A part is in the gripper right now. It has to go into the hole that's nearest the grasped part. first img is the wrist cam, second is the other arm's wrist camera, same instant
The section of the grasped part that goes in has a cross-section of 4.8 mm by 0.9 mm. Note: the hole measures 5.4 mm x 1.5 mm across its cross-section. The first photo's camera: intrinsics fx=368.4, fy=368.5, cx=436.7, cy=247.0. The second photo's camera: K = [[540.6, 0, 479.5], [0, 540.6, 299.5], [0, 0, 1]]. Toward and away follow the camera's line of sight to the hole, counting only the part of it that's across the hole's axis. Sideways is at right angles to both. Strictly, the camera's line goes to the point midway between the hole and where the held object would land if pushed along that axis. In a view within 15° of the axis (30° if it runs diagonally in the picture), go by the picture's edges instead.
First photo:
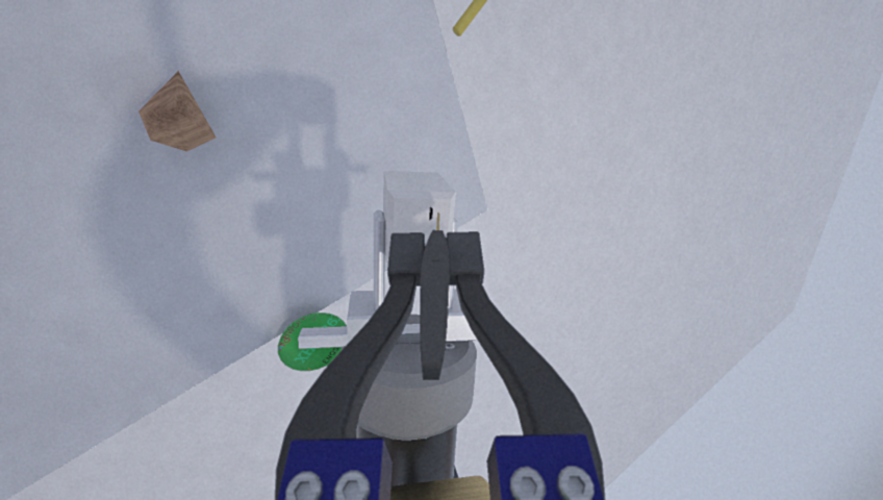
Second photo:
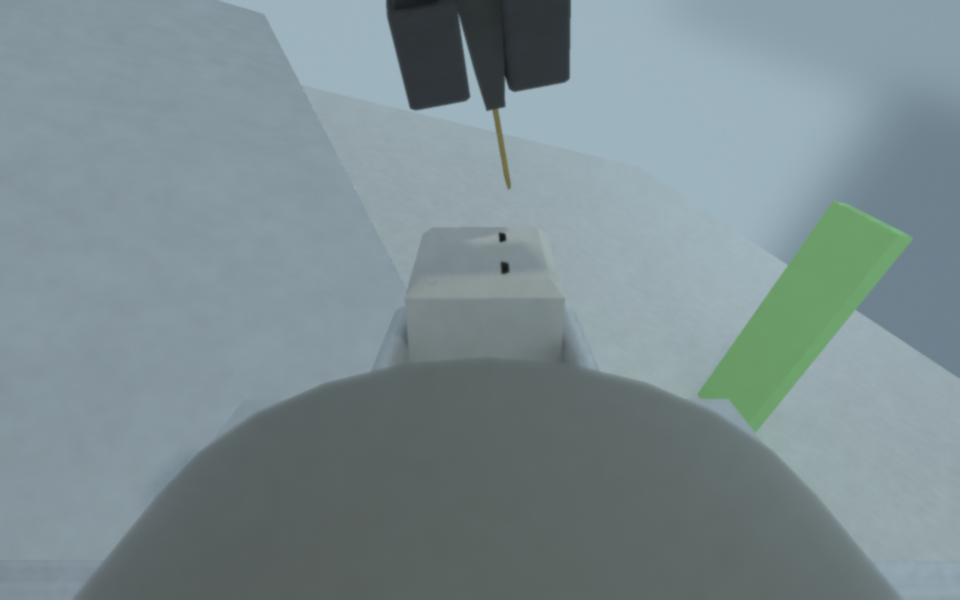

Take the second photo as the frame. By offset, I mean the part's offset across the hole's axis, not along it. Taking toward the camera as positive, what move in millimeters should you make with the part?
1.6 mm
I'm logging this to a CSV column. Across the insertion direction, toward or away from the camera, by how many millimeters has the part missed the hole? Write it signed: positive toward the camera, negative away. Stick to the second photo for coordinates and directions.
-1.6
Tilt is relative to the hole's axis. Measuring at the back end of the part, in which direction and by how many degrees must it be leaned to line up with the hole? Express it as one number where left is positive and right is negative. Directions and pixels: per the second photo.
-10.2°
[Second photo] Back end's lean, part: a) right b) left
b
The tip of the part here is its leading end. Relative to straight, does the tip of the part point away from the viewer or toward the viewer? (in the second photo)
away
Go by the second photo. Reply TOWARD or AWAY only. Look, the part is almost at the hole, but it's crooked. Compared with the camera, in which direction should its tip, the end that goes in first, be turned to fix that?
TOWARD
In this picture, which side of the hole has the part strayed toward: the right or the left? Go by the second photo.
It has strayed toward the right.
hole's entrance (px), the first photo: [431, 213]
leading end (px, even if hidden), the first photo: [438, 217]
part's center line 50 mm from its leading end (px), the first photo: [434, 305]
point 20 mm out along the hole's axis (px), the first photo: [440, 231]
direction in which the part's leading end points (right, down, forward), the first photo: [0.02, -0.49, 0.87]
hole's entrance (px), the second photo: [502, 237]
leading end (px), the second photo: [508, 185]
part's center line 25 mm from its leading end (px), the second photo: [483, 43]
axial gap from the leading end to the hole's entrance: 9.7 mm
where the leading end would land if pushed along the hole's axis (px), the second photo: [507, 234]
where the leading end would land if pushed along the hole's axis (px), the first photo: [434, 209]
